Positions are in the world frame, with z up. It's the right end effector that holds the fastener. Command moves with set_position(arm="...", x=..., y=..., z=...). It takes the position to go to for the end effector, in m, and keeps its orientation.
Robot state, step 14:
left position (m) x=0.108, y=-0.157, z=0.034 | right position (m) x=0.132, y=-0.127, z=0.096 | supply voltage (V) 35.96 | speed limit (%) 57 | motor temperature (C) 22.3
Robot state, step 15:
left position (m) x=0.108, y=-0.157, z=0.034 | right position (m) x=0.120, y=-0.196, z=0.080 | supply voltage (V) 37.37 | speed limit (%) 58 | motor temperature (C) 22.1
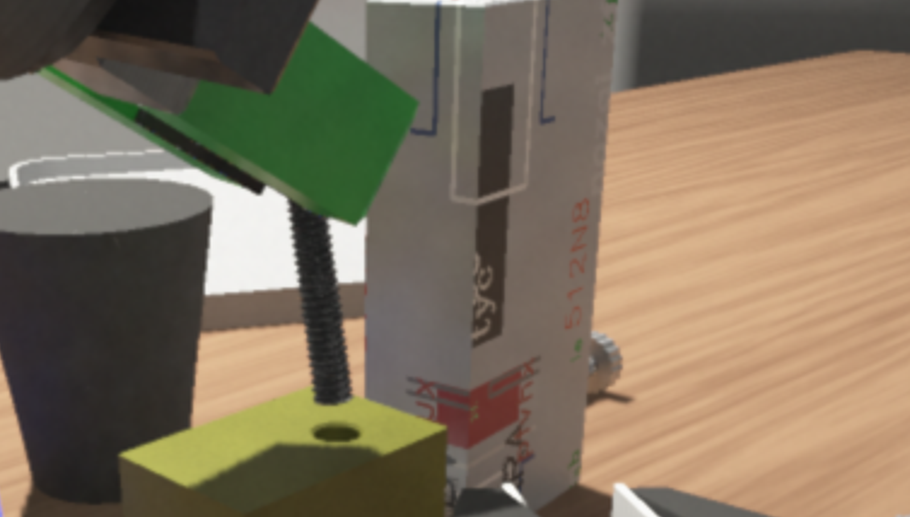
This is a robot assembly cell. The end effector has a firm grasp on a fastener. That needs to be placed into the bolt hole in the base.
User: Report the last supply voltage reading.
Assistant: 37.37 V

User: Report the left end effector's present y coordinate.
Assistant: -0.157 m

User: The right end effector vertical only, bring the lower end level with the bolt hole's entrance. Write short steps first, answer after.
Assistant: Now at x=0.120, y=-0.196, z=0.080
Move by x=0.000, y=0.000, z=-0.007
x: 0.120 + 0.000 = 0.120
y: -0.196 + 0.000 = -0.196
z: 0.080 - 0.007 = 0.073
Final answer: set_position(arm="right", x=0.120, y=-0.196, z=0.073)

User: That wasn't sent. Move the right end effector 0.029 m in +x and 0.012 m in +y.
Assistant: set_position(arm="right", x=0.149, y=-0.184, z=0.080)

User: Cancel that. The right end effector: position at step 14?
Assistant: x=0.132, y=-0.127, z=0.096
